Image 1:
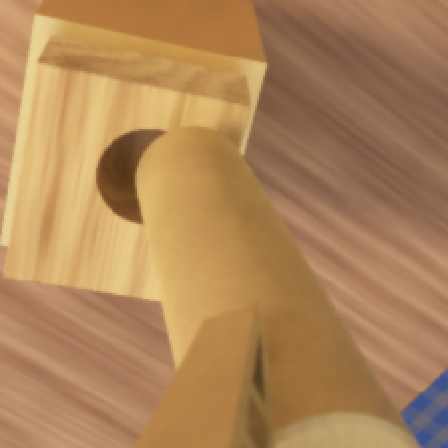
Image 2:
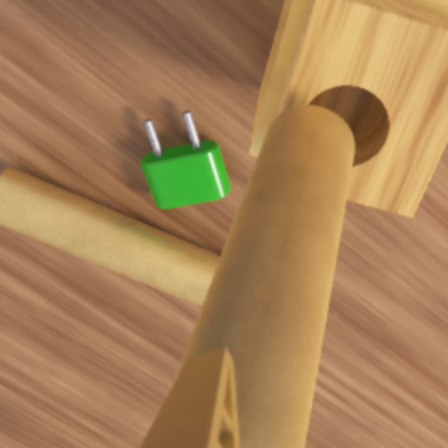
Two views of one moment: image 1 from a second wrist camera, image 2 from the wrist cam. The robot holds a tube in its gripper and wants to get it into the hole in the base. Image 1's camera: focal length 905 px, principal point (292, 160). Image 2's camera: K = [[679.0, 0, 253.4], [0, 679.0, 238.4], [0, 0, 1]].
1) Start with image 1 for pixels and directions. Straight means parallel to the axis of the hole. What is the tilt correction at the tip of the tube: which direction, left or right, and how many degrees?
Right, 7°
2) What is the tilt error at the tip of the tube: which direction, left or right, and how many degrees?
Left, 7°
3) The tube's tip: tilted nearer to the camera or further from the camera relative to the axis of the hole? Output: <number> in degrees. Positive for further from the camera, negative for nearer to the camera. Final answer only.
7
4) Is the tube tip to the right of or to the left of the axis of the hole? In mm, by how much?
Right, 10.8 mm
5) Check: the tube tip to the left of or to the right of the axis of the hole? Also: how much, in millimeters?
Right, 10.8 mm
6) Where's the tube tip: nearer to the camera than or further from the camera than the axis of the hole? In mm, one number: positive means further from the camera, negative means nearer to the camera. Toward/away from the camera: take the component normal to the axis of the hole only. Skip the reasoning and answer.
-4.1
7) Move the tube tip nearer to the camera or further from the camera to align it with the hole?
Further
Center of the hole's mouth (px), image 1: (150, 178)
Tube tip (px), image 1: (192, 178)
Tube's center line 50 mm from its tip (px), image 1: (223, 256)
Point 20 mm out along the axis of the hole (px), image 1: (147, 213)
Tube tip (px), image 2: (309, 145)
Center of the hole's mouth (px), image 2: (344, 127)
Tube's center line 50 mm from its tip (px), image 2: (283, 244)
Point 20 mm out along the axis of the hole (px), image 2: (347, 154)
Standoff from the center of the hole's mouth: 7.8 mm
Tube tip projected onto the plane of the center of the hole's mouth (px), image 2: (309, 135)
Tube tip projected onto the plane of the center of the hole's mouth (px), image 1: (192, 166)
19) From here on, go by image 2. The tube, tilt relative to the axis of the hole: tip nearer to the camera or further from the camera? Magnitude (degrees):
Nearer, 6°
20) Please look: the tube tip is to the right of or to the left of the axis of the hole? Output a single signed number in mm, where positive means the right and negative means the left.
-11.4
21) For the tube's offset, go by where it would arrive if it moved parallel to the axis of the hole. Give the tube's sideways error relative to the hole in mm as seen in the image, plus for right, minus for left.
-11.4 mm
